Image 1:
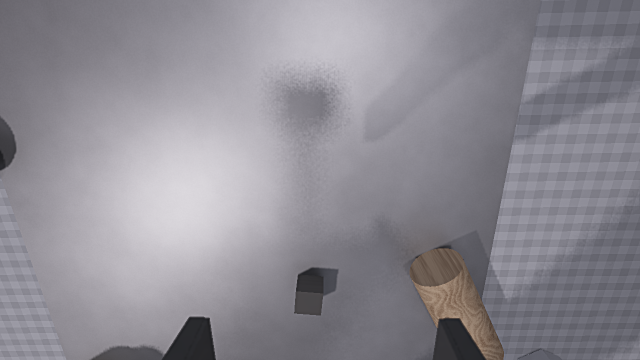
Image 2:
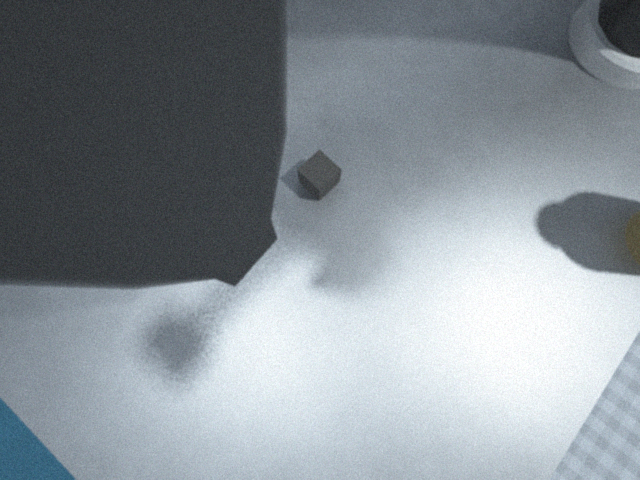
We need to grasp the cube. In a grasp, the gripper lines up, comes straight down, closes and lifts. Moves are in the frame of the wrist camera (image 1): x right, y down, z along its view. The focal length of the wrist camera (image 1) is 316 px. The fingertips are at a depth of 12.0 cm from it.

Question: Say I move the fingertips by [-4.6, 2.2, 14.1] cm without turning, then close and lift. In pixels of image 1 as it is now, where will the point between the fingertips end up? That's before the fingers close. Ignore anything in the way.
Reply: [265, 280]

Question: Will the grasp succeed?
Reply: No
